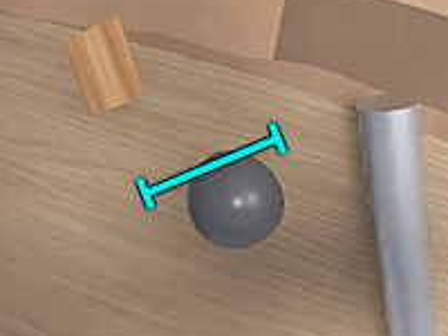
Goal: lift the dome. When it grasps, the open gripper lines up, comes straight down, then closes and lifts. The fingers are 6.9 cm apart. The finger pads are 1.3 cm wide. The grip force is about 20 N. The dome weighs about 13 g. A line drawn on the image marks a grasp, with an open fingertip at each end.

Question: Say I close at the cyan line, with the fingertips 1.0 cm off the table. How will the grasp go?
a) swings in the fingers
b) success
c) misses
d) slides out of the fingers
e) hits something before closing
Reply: d
